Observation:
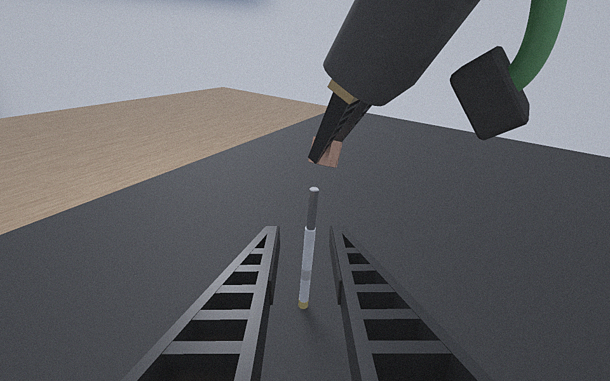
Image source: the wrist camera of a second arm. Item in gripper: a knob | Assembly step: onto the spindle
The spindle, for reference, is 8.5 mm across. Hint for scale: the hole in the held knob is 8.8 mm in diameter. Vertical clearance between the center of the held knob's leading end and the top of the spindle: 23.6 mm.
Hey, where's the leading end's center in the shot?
x=322, y=164

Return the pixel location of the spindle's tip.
x=314, y=188

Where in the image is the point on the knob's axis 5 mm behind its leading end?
x=323, y=158

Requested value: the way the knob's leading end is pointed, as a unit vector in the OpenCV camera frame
[-0.21, 0.96, 0.17]

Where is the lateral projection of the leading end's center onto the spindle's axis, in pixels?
x=316, y=164

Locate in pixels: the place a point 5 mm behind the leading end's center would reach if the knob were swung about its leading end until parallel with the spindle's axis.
x=323, y=158

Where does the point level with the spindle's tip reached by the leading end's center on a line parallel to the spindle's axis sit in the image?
x=319, y=188

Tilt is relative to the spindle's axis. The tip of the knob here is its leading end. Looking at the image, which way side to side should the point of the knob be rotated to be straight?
Right

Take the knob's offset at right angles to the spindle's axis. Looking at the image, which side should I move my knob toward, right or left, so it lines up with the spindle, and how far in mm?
Left, 4.9 mm

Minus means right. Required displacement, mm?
4.9 mm

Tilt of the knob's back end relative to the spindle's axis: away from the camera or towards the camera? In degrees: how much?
19 degrees away

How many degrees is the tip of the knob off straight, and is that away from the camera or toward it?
19°, toward the camera
